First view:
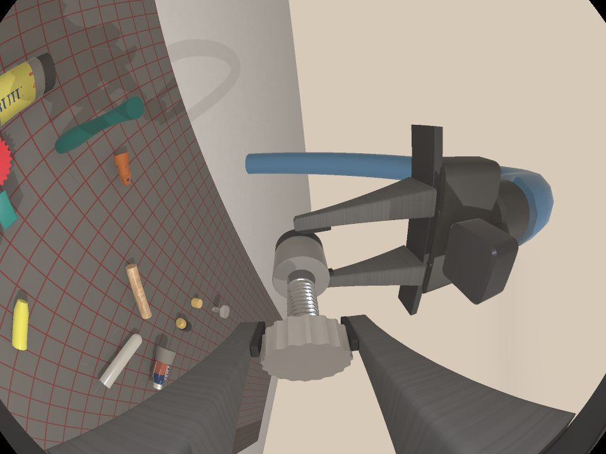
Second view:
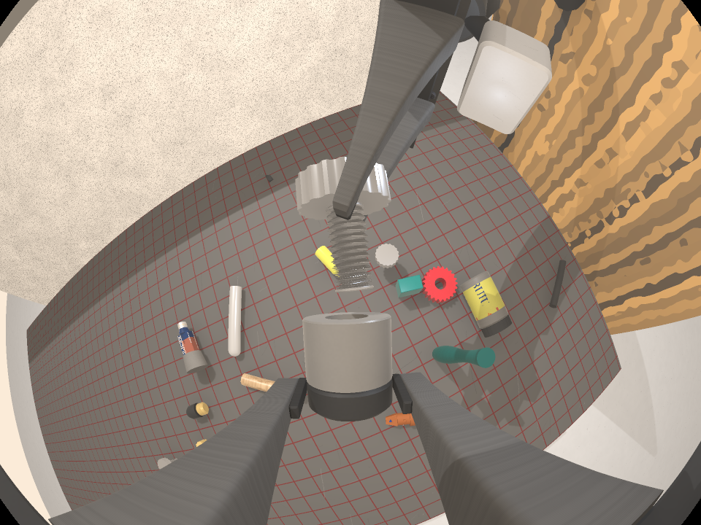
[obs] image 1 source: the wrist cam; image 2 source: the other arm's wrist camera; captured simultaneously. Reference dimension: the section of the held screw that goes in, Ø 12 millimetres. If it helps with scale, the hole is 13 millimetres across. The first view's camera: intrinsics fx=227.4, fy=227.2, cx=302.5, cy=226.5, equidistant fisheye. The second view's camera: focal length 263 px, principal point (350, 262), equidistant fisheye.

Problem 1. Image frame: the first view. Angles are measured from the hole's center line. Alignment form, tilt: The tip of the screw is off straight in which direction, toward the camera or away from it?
The tip is off straight by 5° toward the camera.
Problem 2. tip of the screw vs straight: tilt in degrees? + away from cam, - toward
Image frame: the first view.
-5°
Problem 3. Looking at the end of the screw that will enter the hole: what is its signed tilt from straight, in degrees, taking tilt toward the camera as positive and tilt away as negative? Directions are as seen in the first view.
5°
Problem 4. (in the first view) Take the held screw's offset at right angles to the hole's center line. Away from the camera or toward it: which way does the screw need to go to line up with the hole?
away
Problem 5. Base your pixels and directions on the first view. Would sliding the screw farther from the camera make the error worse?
No
